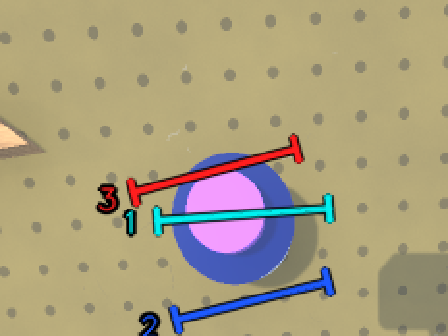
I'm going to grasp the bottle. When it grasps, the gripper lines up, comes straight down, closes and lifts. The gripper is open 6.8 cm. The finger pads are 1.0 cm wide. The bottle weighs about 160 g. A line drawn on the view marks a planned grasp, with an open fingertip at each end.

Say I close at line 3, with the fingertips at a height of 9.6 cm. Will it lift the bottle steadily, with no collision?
No.
